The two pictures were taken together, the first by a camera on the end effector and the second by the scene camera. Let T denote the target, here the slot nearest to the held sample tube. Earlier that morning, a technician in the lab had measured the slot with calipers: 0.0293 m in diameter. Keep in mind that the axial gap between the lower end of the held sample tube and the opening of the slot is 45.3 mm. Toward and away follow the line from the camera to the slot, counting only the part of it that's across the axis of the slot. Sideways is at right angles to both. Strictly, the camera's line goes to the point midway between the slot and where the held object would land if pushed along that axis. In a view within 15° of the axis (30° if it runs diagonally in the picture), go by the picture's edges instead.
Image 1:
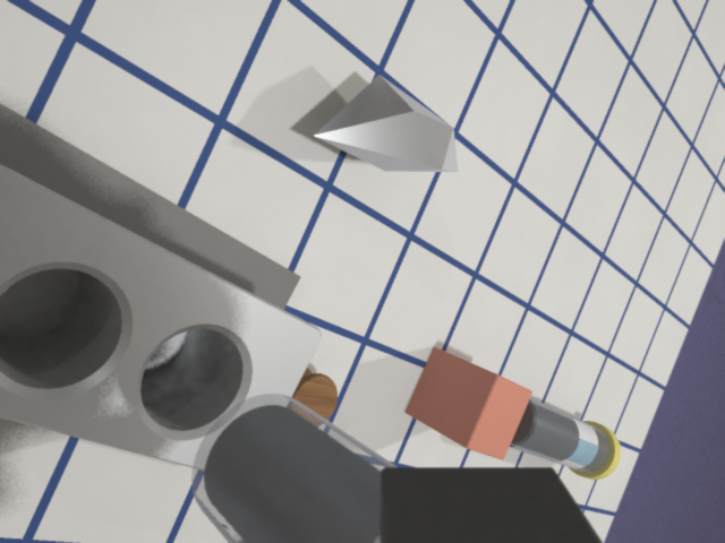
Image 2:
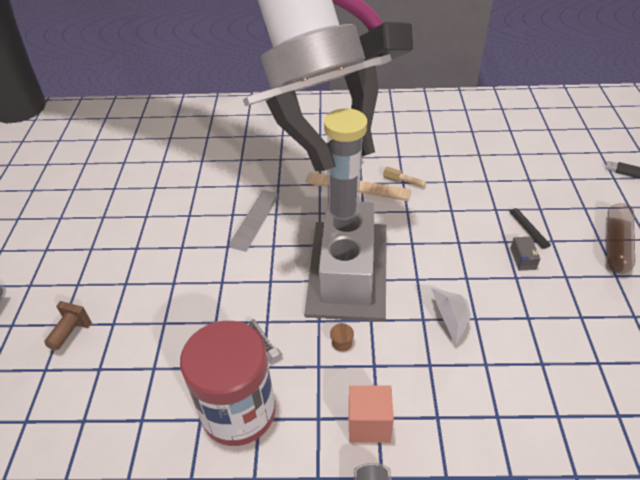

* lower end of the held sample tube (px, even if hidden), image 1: (255, 457)
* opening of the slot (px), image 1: (197, 382)
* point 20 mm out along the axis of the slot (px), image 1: (230, 410)
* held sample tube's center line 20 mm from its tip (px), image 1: (307, 503)
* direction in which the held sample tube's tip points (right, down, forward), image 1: [-0.61, -0.18, 0.77]
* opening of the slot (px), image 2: (344, 248)
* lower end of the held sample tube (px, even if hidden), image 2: (342, 210)
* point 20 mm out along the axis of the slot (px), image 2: (344, 234)
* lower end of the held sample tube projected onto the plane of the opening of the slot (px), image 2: (342, 243)
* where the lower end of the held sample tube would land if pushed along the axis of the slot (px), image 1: (174, 382)
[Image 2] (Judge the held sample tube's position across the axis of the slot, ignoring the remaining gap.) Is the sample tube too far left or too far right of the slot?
left
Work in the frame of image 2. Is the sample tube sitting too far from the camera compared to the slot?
Yes
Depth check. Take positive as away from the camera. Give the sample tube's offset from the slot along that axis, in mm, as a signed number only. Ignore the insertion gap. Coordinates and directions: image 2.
+6.2
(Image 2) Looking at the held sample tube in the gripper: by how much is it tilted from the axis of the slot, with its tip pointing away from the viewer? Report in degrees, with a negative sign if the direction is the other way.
-0.8
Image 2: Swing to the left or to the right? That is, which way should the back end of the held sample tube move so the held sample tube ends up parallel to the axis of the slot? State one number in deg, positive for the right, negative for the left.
-1.3
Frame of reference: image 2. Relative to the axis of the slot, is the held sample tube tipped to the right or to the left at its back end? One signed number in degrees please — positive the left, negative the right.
-1.3
